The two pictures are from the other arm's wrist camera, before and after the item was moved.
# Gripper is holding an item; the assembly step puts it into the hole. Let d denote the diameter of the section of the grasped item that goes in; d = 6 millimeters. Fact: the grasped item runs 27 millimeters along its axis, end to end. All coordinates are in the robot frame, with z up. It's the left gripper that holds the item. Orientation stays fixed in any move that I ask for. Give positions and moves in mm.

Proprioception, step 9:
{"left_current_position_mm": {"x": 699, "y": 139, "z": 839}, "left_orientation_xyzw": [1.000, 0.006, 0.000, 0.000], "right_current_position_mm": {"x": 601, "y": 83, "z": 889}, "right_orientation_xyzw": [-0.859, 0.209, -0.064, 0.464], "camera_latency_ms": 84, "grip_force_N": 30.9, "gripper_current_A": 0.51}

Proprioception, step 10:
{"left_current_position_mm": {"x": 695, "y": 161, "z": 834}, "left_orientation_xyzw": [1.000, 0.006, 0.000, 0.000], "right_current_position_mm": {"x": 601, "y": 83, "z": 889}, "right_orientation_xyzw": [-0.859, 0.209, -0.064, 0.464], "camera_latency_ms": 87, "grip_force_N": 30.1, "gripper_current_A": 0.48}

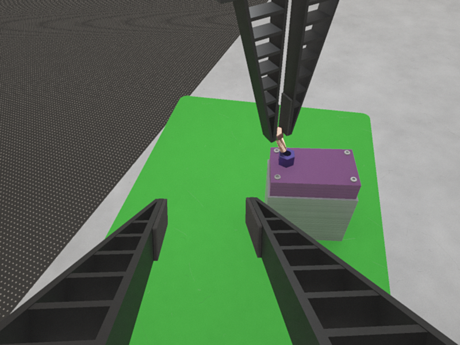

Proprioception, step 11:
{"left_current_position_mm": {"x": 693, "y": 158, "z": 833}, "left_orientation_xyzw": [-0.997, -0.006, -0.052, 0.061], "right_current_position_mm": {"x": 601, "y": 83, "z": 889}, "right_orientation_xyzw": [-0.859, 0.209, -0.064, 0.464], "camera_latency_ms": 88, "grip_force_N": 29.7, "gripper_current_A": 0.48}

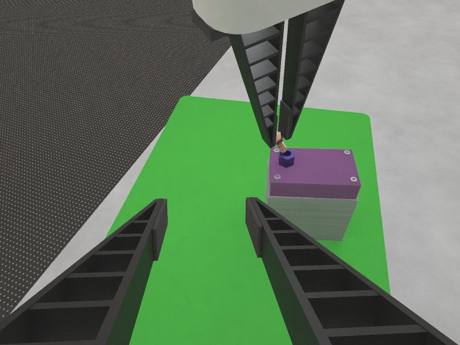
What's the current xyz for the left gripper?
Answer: {"x": 693, "y": 158, "z": 833}

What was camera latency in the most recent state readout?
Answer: 88 ms
